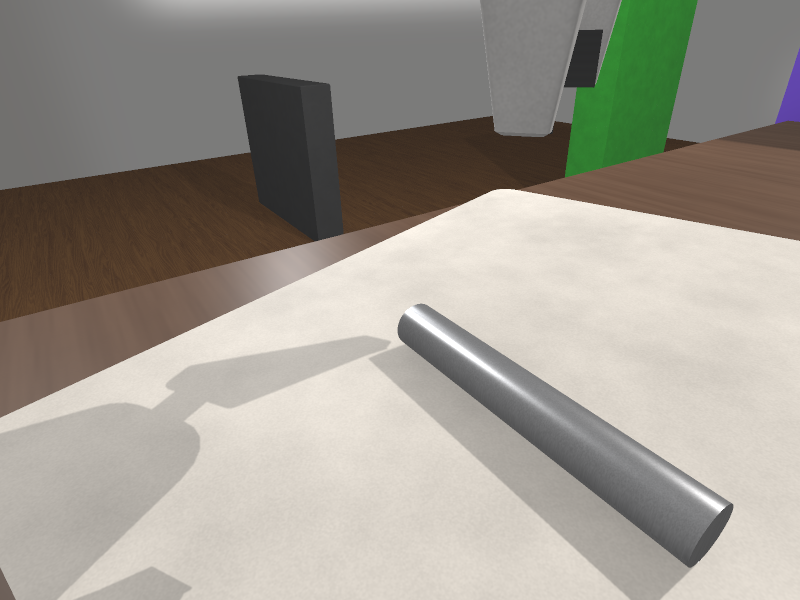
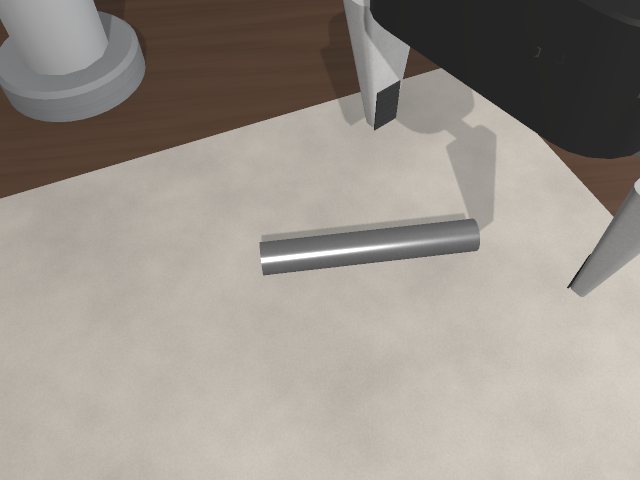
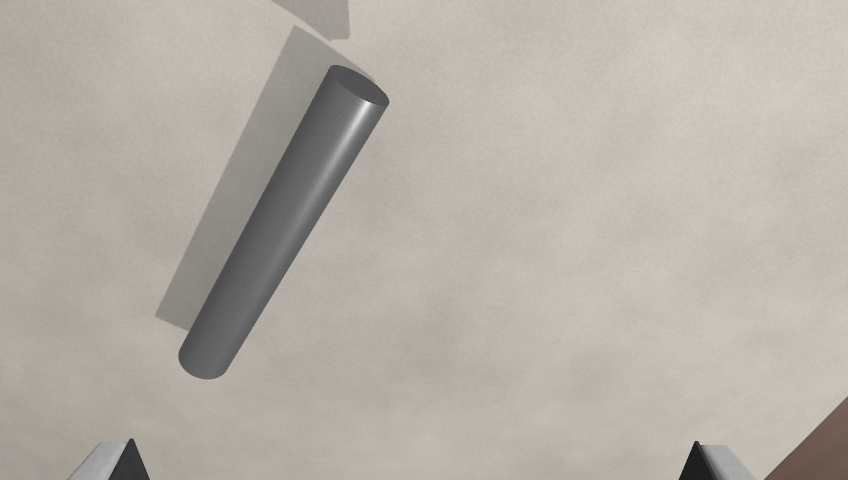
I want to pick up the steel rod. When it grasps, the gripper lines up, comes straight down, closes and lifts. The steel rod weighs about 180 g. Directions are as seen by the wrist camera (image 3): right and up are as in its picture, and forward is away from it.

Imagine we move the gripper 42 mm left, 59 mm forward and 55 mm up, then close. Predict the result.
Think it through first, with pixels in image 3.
Open fingertips: [95, 174] and [429, 177]
Their height above the table: 5 mm
Way in: clear.
The fingers overlap it by 11 mm from their tips.
Width at the pads: 22 mm
Once gripped, the pads press on it head-on.
Weight: about 180 g
Center of mass: [270, 242], 23 mm horizontally from the middle of where it's gripped
The pads can hold that.
Answer: It's held firmly, and lifts cleanly.
